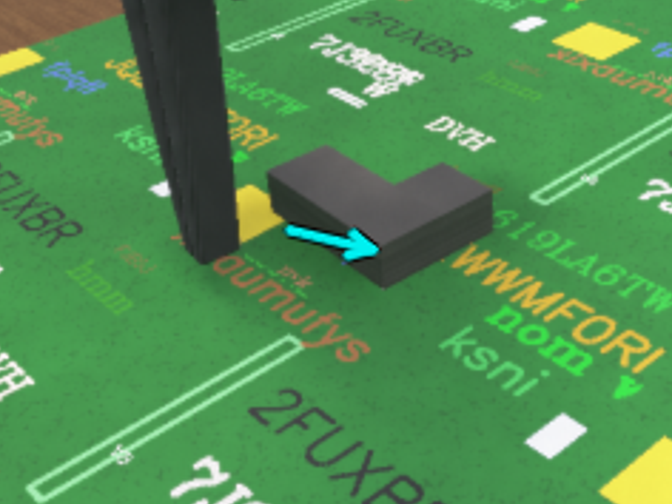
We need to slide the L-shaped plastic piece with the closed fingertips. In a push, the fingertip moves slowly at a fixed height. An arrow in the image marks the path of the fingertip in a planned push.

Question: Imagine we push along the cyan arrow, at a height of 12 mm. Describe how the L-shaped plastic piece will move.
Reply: It slides, and turns counterclockwise by about 10° (seen from above).
